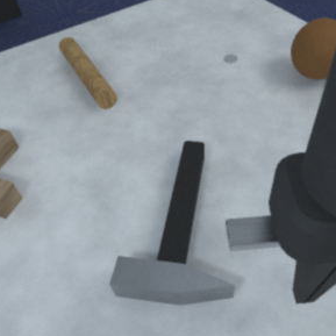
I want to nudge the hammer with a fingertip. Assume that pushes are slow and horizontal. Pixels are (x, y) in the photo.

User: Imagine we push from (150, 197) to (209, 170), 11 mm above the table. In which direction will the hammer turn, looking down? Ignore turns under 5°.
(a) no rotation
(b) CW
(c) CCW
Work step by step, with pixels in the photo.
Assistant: In the photo, it goes mostly right.
The center of mass is at (165, 273).
The push's line passes above the center of mass.
Pushing right, above the center of mass, turns it clockwise.
Answer: b
